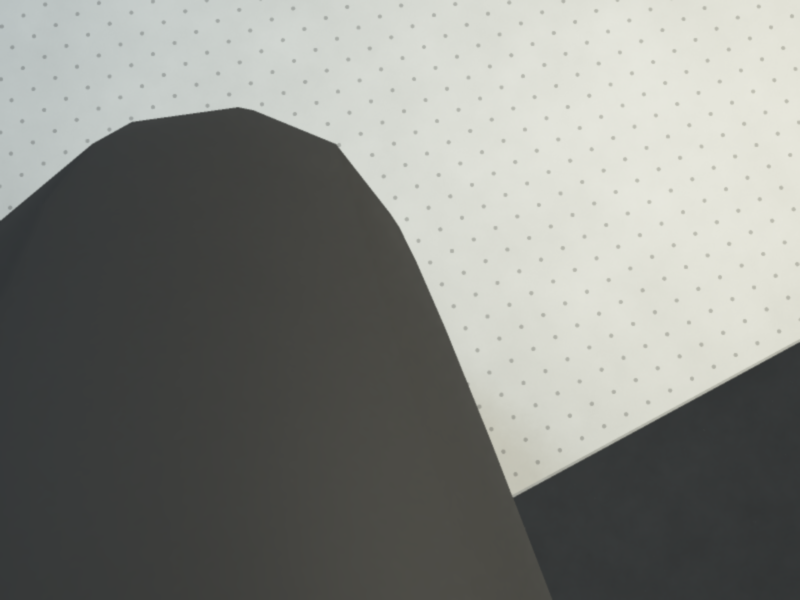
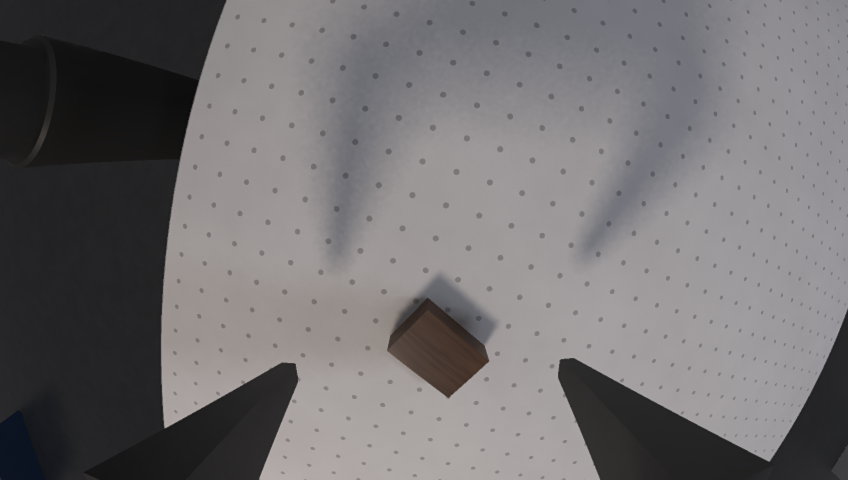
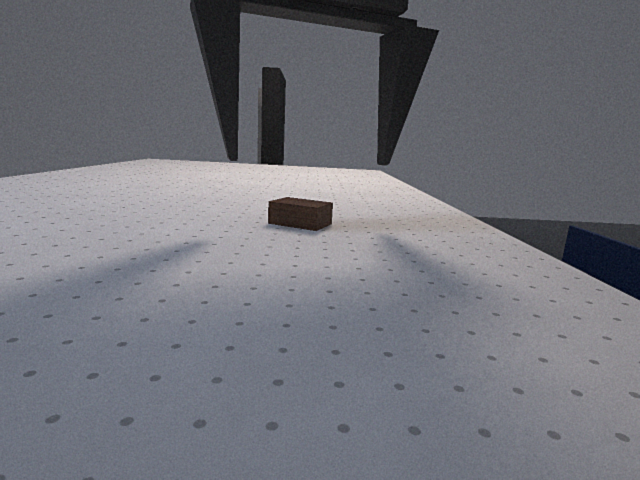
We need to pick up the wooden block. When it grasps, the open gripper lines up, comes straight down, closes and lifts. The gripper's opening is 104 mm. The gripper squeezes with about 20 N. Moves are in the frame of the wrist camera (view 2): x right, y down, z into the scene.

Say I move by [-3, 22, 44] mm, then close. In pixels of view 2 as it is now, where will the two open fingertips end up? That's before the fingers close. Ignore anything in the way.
[320, 383] and [522, 381]

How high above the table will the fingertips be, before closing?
6 mm

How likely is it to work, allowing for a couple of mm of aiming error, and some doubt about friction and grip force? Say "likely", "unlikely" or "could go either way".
unlikely

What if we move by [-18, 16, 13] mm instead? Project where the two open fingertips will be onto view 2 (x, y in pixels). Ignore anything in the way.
[272, 391] and [506, 394]

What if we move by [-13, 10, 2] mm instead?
[271, 390] and [525, 391]

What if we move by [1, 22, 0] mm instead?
[304, 420] and [556, 417]

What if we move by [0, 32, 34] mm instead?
[322, 409] and [531, 406]

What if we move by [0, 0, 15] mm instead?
[307, 361] and [547, 357]

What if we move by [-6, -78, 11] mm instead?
[289, 178] and [540, 173]

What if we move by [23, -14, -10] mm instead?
[347, 347] and [623, 335]
